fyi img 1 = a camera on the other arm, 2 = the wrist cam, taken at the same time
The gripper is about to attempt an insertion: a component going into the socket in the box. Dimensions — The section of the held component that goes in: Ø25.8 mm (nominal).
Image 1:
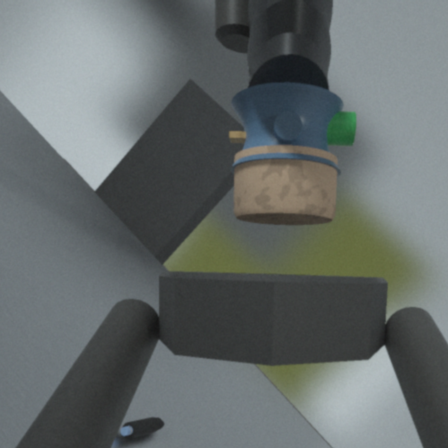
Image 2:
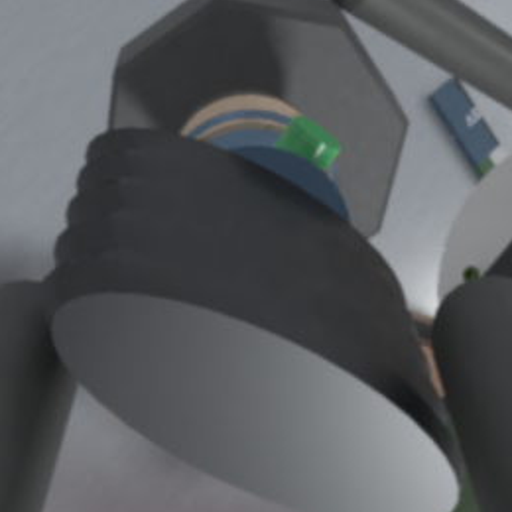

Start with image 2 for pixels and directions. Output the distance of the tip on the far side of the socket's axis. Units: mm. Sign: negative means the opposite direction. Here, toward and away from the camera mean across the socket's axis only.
-4

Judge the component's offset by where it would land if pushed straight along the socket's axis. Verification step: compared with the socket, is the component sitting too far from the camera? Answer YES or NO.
NO

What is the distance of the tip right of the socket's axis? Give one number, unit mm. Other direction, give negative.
0

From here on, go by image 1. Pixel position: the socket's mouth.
[269, 274]

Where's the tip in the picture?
[284, 219]

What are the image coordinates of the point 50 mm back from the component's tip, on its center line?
[290, 9]

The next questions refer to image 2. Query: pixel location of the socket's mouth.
[246, 160]

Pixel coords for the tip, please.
[248, 168]

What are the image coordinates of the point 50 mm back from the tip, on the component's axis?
[260, 318]

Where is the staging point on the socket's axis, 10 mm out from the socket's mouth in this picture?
[247, 181]

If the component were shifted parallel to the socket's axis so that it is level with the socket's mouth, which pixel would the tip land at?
[246, 139]

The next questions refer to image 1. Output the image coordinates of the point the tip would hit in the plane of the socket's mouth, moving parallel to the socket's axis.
[282, 274]
